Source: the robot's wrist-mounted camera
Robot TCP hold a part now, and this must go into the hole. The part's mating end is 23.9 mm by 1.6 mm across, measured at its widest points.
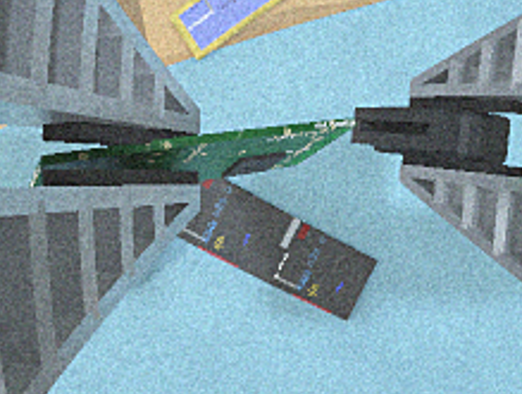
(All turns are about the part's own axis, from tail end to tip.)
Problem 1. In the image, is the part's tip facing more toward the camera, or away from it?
Away
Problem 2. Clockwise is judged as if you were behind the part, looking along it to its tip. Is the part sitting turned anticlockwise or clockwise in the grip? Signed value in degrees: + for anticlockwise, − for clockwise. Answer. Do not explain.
16.7
